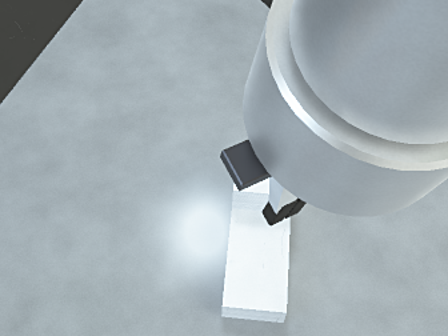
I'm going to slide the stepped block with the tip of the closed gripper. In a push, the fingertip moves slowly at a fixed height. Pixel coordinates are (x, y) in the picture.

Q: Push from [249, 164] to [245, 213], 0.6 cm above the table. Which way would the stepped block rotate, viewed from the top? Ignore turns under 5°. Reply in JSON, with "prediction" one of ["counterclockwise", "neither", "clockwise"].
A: {"prediction": "counterclockwise"}
